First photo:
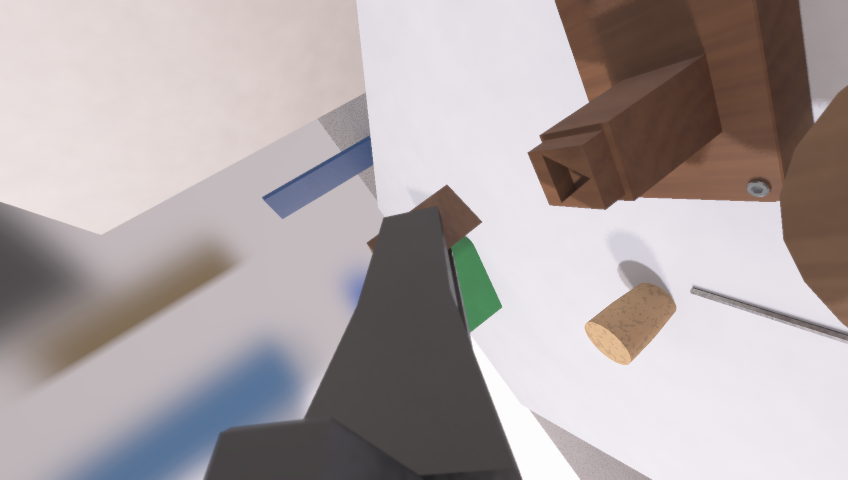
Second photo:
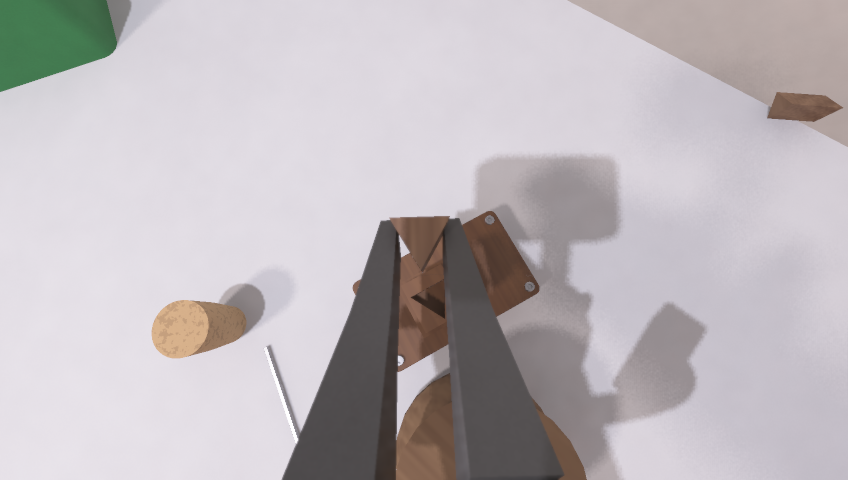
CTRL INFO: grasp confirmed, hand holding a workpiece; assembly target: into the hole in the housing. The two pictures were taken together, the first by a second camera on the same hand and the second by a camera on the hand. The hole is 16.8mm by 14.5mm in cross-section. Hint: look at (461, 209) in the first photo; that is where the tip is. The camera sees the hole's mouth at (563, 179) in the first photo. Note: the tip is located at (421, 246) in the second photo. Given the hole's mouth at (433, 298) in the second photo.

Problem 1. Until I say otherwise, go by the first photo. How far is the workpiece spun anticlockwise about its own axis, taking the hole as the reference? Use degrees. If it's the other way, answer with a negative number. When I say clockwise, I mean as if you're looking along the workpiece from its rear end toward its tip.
-27
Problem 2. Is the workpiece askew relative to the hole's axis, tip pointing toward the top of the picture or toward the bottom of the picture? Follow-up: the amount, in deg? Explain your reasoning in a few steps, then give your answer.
Tip at (461, 209)
10 mm back along its center line: (438, 227)
If it were straight, that would be at (436, 226)
The difference has a component of 1.7 px toward the bottom of the picture
At about 3.22 px/mm, that's 1.7 / 3.22 = 0.5 mm
Its rear end leans asin(0.5 / 10) = 3° that way, so its tip points toward the top of the picture
Final answer: 3° up
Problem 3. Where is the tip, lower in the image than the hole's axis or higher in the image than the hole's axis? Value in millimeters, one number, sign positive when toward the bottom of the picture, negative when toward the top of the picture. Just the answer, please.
-10.2
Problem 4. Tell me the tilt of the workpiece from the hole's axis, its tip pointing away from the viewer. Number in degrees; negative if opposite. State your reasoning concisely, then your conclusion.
Tip at (461, 209)
10 mm back along its center line: (438, 227)
If it were straight, that would be at (436, 226)
The difference has a component of 0.4 px toward the viewer
At about 0.9 px/mm, that's 0.4 / 0.9 = 0.4 mm
Its rear end leans asin(0.4 / 10) = 2° that way, so its tip points away from the viewer
Final answer: 2
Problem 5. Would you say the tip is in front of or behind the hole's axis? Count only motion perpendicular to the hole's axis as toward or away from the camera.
Behind
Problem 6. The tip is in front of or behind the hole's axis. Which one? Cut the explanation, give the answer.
Behind
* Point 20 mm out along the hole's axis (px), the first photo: (512, 215)
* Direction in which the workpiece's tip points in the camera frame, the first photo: [0.76, -0.59, 0.27]
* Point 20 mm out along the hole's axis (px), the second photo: (434, 296)
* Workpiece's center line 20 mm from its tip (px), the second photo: (420, 239)
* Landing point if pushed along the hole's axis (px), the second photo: (422, 256)
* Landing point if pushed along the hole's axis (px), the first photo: (521, 169)
